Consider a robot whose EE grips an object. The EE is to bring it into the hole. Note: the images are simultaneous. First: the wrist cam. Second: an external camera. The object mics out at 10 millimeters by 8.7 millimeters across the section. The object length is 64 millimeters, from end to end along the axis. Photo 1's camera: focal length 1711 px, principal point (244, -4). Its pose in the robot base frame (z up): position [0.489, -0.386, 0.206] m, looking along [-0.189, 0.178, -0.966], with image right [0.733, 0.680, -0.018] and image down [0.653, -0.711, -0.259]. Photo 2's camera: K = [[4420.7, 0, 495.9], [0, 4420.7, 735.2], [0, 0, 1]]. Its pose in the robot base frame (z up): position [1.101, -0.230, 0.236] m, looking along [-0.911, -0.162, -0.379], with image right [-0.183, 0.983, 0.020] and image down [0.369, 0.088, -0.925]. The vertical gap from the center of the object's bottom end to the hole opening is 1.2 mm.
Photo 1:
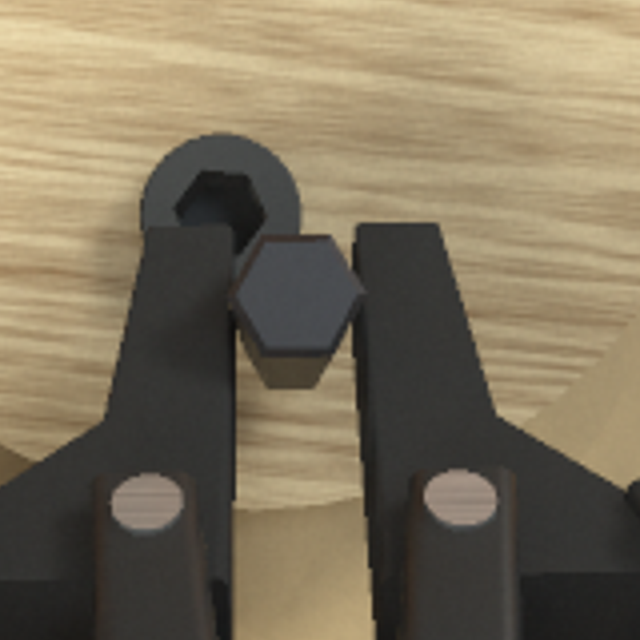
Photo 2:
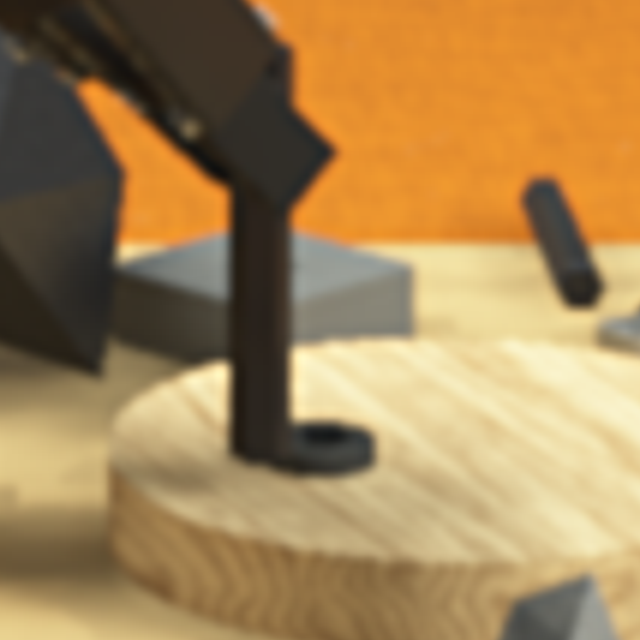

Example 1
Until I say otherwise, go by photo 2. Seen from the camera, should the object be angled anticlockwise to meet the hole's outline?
No
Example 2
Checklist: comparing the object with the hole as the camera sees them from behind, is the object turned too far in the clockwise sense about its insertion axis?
No
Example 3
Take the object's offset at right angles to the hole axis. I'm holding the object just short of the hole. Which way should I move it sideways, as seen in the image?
Right.
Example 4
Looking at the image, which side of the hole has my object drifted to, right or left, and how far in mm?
Left, 9 mm
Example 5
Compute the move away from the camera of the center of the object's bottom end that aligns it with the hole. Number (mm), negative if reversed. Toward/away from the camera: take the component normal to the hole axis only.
14
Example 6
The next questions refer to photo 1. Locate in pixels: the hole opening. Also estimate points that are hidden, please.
(220, 212)
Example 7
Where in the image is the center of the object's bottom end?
(289, 347)
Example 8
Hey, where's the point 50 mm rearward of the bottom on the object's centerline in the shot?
(294, 310)
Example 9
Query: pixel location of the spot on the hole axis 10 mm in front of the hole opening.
(217, 199)
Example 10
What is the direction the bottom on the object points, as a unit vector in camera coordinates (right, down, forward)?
[0.02, 0.26, 0.97]
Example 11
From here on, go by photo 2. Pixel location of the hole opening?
(319, 435)
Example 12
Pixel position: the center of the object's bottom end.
(260, 457)
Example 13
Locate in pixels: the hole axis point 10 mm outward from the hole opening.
(319, 374)
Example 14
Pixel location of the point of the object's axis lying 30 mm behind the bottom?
(260, 265)
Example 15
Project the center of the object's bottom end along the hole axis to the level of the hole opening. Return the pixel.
(260, 464)
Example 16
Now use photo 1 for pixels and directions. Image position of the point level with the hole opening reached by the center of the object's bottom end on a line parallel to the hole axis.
(289, 348)
